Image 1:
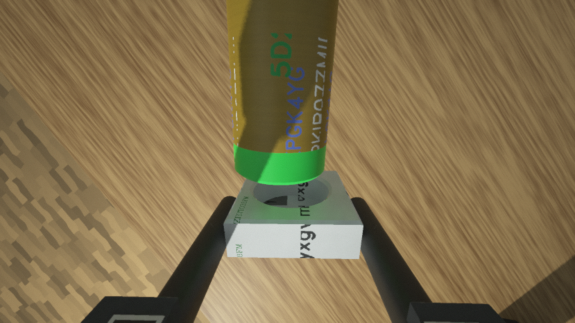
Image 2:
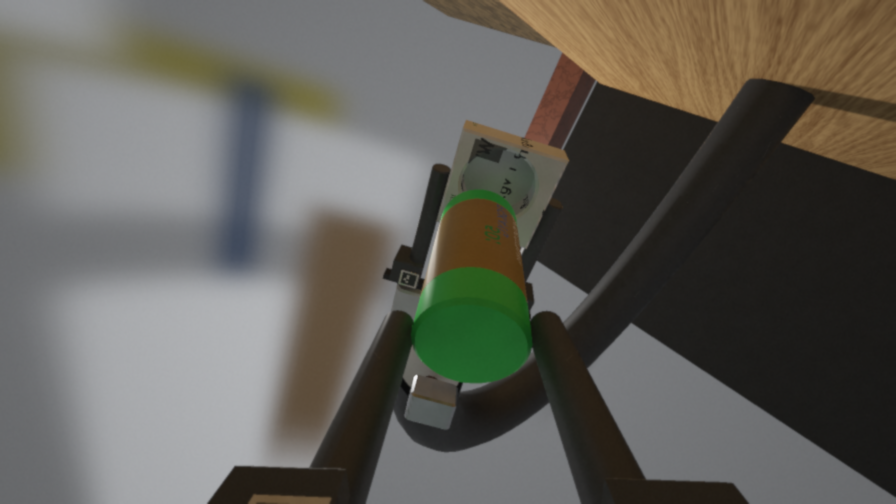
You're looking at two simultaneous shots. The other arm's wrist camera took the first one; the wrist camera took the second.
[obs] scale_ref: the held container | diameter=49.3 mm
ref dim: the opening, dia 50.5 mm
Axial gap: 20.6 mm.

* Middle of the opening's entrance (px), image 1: [290, 186]
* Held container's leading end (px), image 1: [279, 168]
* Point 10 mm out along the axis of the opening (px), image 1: [290, 172]
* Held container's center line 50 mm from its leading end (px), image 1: [281, 72]
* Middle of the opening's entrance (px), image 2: [497, 187]
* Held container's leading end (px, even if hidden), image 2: [478, 223]
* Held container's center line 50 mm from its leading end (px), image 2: [475, 266]
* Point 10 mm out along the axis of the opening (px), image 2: [497, 193]
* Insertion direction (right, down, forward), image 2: [0.14, -0.55, 0.83]
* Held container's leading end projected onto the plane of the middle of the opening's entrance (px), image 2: [480, 209]
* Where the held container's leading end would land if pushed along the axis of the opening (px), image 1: [280, 200]

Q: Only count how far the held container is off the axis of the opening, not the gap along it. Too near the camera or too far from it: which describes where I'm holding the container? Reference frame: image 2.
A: Too far from it.

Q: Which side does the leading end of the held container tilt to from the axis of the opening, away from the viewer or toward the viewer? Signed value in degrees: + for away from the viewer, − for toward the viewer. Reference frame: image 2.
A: +1

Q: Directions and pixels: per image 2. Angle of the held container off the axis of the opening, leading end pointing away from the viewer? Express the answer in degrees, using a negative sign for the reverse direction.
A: +1

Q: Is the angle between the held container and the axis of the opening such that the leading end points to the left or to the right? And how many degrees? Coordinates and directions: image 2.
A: Left, 2°

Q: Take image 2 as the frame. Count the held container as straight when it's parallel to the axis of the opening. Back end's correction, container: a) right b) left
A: b
